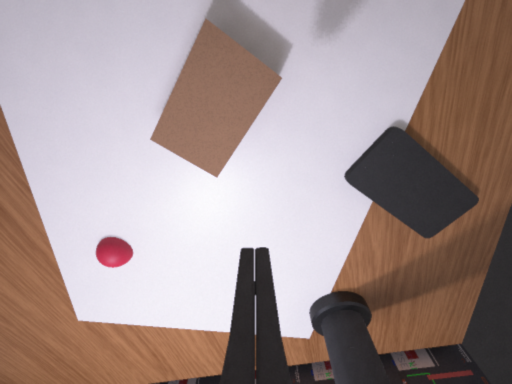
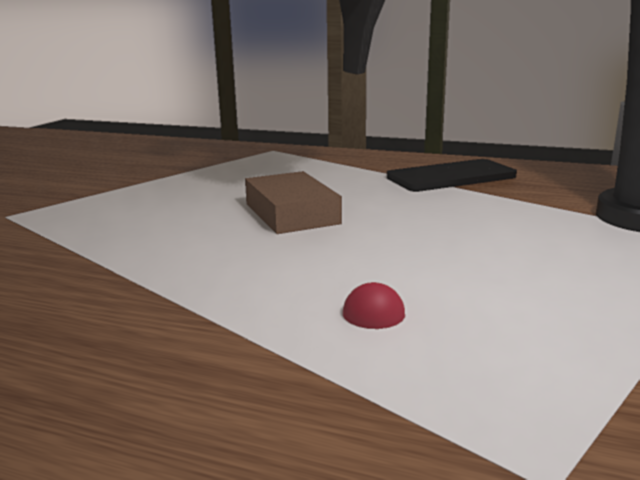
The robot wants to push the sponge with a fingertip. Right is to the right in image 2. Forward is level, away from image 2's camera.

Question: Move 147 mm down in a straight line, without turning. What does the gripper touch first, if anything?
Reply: The table
